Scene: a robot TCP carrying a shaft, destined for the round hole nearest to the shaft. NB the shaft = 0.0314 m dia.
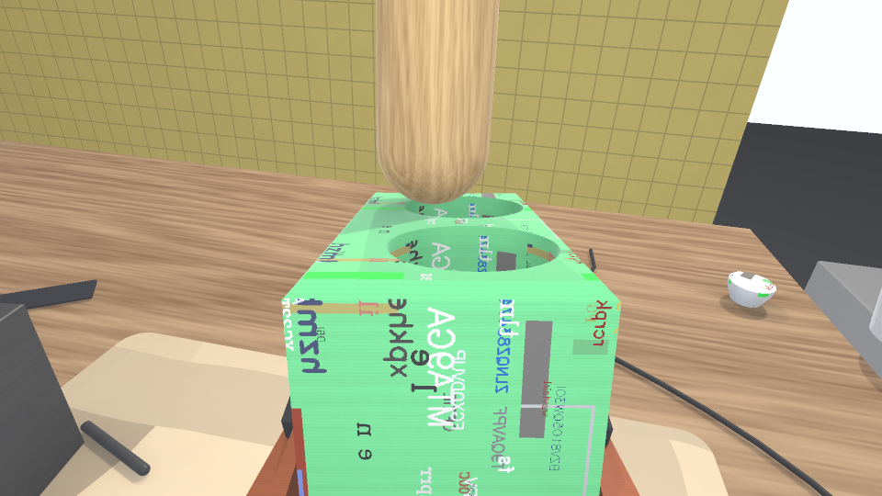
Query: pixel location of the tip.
[431, 201]
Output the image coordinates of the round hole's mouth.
[462, 205]
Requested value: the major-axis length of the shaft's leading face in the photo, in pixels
21 px
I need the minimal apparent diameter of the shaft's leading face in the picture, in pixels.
5 px
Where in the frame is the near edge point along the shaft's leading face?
[430, 204]
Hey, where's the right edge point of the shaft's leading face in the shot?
[442, 202]
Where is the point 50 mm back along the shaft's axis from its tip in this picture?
[437, 11]
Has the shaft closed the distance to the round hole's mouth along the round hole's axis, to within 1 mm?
yes
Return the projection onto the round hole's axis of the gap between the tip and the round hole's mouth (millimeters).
0.4 mm
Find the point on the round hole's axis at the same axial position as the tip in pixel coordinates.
[462, 204]
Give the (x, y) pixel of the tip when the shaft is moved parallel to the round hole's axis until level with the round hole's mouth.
[431, 203]
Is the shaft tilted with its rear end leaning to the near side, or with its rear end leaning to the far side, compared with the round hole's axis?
near side
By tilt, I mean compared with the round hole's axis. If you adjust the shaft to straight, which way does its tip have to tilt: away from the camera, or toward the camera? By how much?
Toward the camera, 4 degrees
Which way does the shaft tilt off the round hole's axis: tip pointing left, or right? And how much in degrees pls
left, 2°
